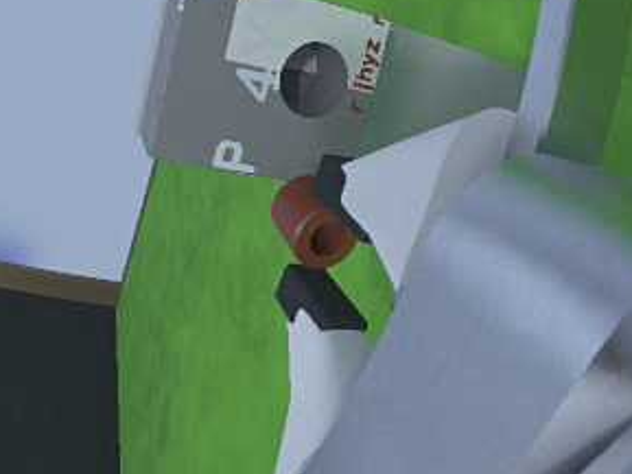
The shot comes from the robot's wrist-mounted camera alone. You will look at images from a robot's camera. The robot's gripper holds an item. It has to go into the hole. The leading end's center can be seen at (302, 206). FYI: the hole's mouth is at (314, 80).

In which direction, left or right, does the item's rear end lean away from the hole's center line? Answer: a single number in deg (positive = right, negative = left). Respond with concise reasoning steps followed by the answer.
Leading end at (302, 206)
10 mm back along its center line: (315, 223)
If it were straight, that would be at (316, 222)
The difference has a component of 0.3 px left
At about 3.56 px/mm, that's 0.3 / 3.56 = 0.1 mm
Its rear end leans asin(0.1 / 10) = 1° that way, so its leading end points right
=> -1
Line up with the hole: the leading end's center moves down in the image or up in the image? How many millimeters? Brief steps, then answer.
Leading end at (302, 206), hole at (314, 80)
Gap along the axis ≈ 6.7 mm
Pushed straight in, it lands at (293, 196)
Its miss has a component of 117.0 px down in the image
Scale that way ≈ 3.58 px/mm
Offset = 117.0 / 3.58 = 32.7 mm
=> 32.7 mm up
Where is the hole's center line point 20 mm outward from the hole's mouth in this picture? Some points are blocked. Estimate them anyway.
(349, 96)
